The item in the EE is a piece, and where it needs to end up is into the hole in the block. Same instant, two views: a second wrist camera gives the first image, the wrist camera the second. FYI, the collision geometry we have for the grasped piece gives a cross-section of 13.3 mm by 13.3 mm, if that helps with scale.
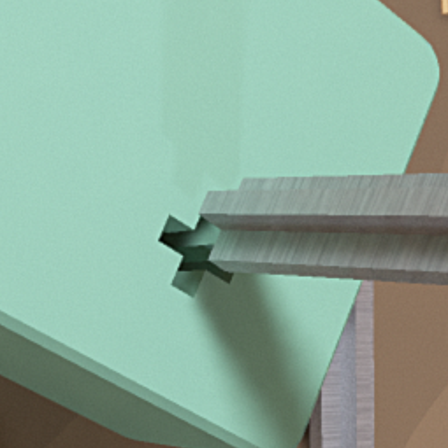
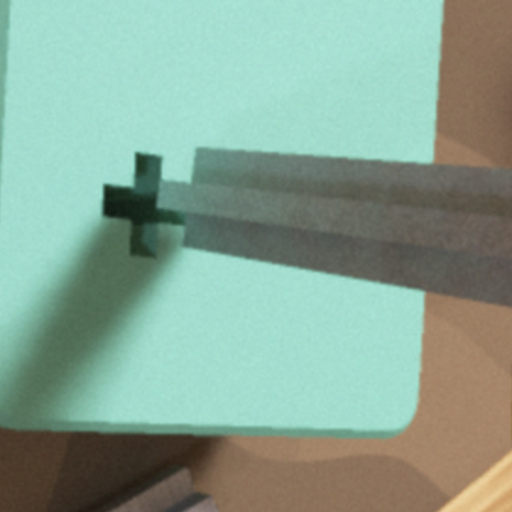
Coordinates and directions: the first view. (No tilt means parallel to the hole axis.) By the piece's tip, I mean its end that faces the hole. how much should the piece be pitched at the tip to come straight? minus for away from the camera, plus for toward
-6°

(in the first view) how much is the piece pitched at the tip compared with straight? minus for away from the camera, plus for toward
+6°

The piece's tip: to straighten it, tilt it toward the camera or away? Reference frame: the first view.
Away, by 6°.

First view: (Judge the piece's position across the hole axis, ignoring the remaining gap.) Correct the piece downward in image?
Yes

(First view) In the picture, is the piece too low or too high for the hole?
It's too high in the picture.

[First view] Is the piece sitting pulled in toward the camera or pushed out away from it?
Pushed out away from the camera, 1.1 mm.

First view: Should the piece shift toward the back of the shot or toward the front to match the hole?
Toward the front

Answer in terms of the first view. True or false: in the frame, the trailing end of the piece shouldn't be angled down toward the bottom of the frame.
True

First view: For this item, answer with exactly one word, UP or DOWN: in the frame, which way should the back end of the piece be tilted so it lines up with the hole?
UP

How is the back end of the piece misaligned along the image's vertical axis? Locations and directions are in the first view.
Tilted down
